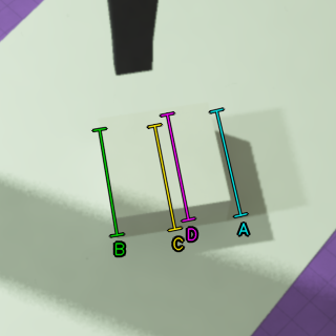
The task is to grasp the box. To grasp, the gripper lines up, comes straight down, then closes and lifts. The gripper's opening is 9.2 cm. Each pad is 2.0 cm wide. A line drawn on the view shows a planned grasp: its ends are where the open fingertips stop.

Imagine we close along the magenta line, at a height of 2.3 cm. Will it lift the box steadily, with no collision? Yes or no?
Yes
